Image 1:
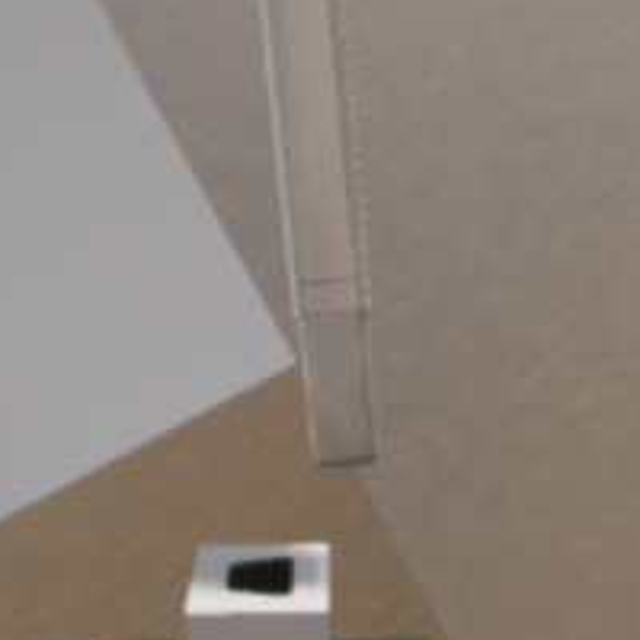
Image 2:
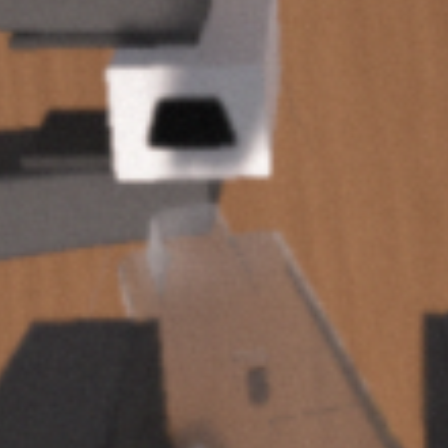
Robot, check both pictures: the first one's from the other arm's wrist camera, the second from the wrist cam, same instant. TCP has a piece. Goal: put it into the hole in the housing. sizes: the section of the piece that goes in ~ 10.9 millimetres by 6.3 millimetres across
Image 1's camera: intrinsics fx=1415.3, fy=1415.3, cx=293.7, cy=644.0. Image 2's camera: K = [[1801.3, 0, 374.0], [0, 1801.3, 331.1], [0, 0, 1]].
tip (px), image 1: (345, 462)
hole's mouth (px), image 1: (260, 576)
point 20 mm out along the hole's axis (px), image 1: (254, 391)
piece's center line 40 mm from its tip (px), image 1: (303, 50)
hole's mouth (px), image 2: (189, 123)
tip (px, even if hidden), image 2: (187, 230)
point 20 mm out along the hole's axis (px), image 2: (175, 182)
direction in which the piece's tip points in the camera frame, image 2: [-0.22, -0.34, 0.91]
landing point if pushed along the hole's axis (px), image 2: (195, 191)
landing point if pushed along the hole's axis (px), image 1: (346, 574)
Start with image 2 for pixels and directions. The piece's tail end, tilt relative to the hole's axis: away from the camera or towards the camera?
towards
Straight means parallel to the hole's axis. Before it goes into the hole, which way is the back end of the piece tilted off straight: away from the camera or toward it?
The back end is tilted 8.3° toward the camera.
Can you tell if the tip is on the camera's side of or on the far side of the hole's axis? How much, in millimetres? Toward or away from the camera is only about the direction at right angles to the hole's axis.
far side, 9 mm
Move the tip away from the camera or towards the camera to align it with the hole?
towards
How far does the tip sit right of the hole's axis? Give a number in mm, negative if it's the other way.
3
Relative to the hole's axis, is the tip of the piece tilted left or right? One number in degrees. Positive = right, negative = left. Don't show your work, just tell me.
-10.1
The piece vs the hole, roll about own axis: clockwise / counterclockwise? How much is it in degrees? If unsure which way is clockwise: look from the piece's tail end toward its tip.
counterclockwise, 3.8 degrees
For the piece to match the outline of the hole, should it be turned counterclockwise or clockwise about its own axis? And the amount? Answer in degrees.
clockwise, 3.8 degrees
